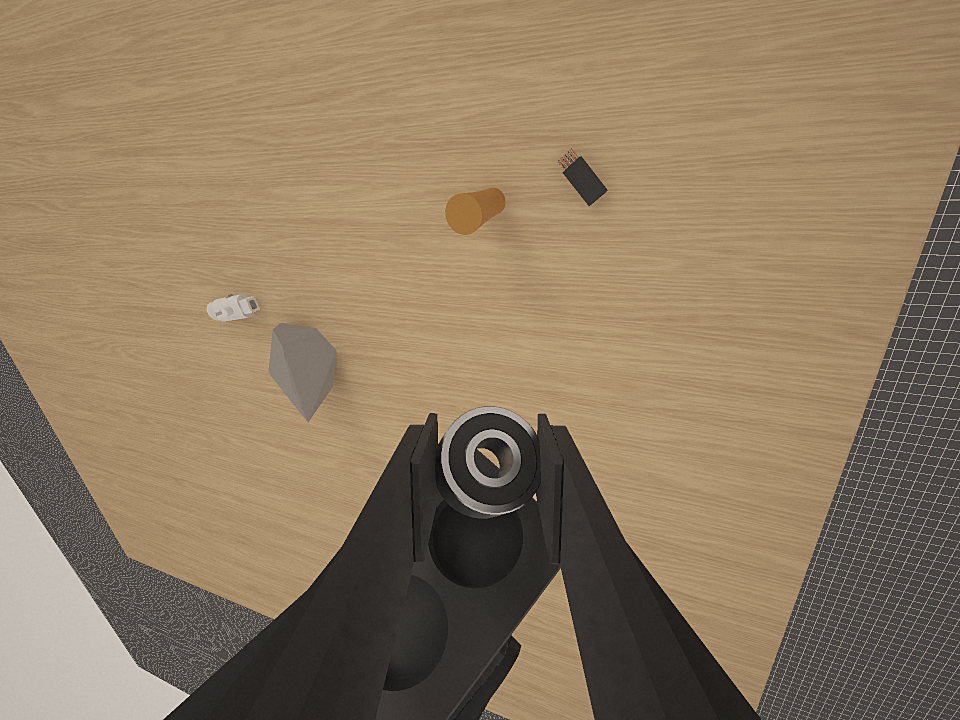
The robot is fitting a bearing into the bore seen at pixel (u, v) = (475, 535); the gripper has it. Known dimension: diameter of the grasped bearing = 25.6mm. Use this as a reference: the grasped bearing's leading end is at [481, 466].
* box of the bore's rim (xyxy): [428, 486, 523, 588]
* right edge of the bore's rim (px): [523, 535]
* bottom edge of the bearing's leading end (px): [481, 518]
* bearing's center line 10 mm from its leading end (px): [491, 459]
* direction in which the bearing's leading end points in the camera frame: [-0.22, 0.38, 0.90]
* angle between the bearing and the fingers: 38°
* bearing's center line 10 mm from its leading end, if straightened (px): [481, 458]
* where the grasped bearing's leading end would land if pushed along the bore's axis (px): [482, 476]
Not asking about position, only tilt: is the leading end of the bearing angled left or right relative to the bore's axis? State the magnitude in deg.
left, 14°
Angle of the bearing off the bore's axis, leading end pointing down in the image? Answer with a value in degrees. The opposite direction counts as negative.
-1
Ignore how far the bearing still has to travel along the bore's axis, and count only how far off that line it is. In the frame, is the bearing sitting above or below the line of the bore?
Above
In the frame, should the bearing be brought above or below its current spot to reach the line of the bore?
Below
